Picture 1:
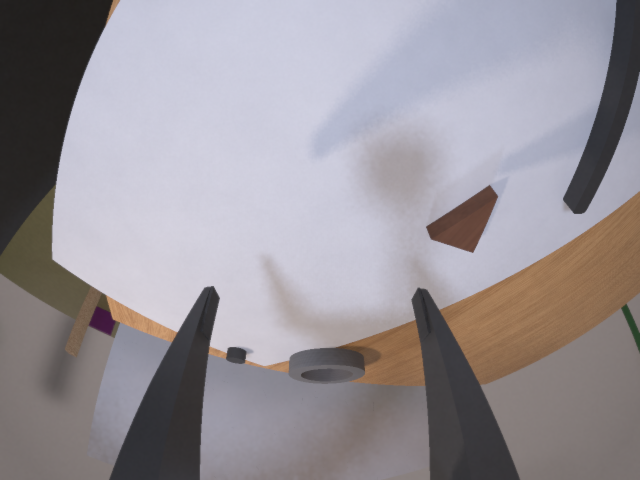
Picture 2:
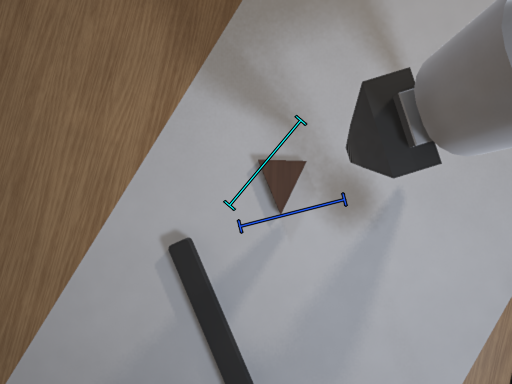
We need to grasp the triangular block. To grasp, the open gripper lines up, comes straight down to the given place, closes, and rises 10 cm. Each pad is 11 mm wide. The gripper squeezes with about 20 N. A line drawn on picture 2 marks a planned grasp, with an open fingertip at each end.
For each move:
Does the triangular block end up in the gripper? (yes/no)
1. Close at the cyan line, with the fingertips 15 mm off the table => no
